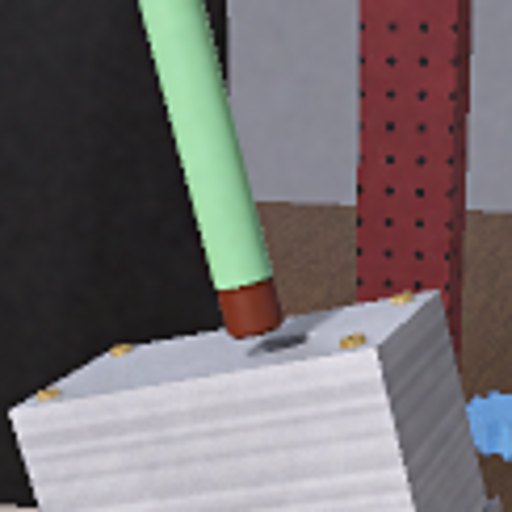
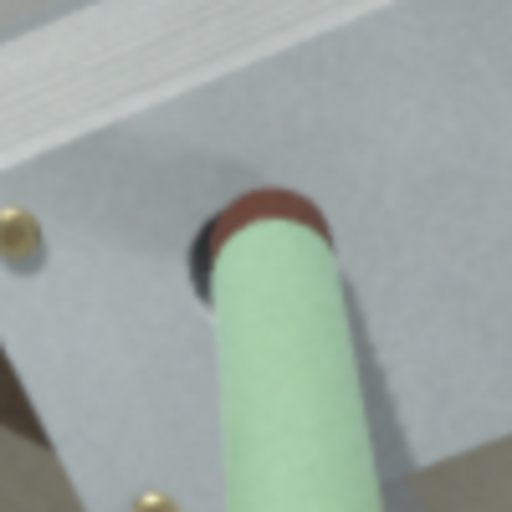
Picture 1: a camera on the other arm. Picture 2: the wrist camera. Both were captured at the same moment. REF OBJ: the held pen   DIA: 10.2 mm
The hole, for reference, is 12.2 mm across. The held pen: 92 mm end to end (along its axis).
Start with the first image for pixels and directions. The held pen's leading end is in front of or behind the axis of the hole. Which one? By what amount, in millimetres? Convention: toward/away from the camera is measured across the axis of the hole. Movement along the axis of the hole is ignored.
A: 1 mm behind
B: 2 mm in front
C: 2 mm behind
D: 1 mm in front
B
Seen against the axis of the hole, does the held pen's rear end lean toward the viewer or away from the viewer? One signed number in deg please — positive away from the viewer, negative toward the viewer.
0
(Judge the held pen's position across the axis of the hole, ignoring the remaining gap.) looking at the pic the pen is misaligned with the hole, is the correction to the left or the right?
to the right
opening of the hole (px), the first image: (280, 343)
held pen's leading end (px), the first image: (257, 332)
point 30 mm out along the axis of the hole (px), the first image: (237, 174)
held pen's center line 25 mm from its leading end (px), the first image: (220, 190)
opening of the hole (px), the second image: (260, 270)
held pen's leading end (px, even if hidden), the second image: (270, 239)
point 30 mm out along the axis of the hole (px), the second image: (275, 413)
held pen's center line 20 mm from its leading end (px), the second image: (281, 330)
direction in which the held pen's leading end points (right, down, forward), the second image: [0.00, -0.39, 0.92]
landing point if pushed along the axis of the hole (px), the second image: (269, 226)
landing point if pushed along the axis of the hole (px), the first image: (262, 350)
